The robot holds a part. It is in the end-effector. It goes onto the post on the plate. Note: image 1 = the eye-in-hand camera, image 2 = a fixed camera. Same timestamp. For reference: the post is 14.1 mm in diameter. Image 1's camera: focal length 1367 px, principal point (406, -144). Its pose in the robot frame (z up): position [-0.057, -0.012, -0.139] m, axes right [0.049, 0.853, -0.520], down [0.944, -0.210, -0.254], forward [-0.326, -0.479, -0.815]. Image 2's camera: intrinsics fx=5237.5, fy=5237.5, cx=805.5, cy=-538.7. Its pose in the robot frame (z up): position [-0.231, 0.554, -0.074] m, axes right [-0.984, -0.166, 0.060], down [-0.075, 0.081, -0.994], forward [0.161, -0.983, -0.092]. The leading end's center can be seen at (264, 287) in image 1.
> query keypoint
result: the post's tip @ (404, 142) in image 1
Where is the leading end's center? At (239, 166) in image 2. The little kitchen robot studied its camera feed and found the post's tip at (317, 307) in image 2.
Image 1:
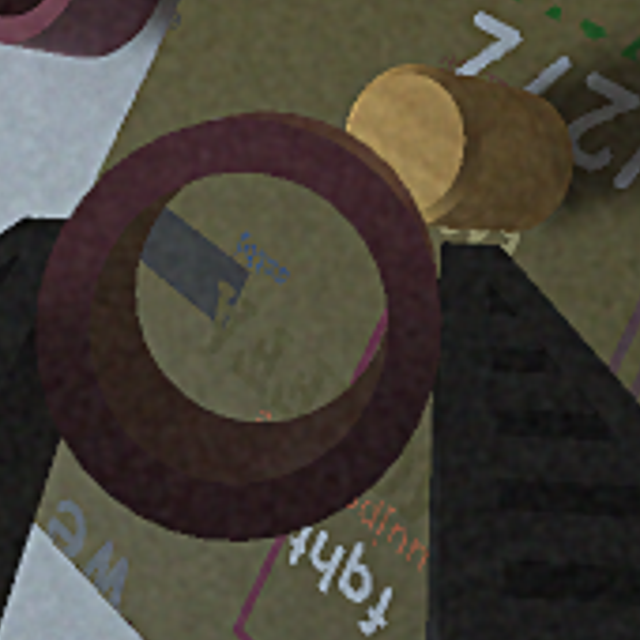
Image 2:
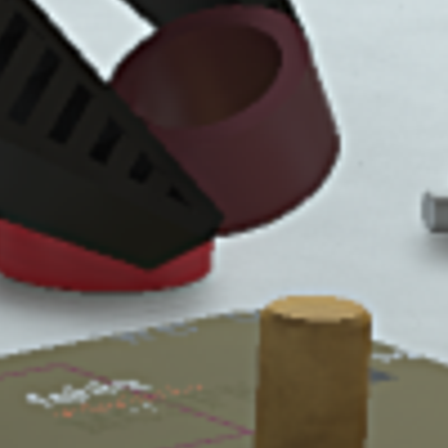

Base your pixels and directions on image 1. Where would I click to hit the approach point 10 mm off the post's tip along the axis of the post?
(340, 132)
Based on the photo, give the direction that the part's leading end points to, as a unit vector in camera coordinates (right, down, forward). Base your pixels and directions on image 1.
[0.01, 0.15, 0.99]
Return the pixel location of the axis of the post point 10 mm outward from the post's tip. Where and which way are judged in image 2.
(321, 229)
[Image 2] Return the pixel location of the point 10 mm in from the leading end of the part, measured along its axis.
(217, 107)
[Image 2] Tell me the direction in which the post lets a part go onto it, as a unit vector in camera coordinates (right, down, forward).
[-0.06, 0.99, 0.09]
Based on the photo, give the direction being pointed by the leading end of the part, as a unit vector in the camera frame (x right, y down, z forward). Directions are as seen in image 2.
[0.21, 0.82, 0.54]
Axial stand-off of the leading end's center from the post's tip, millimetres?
16 mm
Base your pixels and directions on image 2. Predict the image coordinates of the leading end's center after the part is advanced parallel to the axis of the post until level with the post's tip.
(232, 291)
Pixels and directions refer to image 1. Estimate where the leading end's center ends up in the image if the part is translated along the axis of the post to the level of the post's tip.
(377, 287)
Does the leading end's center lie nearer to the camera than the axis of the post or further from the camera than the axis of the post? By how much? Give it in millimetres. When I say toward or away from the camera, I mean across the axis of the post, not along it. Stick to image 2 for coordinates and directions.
Further, 6 mm
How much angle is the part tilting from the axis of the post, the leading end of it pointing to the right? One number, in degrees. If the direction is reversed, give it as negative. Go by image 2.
17.4
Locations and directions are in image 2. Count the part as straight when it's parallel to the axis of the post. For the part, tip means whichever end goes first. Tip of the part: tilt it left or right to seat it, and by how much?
Left by 17.4°
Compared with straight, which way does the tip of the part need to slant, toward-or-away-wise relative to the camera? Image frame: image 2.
Toward the camera
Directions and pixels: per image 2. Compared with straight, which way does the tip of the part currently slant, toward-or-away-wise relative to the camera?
Away from the camera
